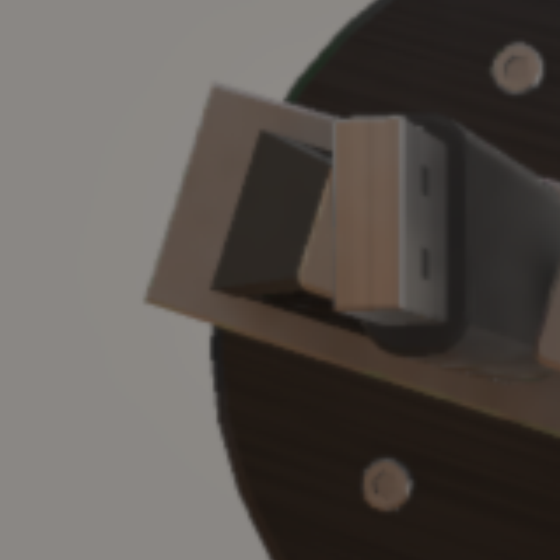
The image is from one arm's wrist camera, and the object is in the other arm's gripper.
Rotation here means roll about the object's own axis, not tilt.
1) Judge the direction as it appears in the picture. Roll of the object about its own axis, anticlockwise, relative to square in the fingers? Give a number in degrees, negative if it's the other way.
+18
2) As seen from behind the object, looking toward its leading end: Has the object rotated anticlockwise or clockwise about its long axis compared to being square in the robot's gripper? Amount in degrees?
clockwise, 18 degrees
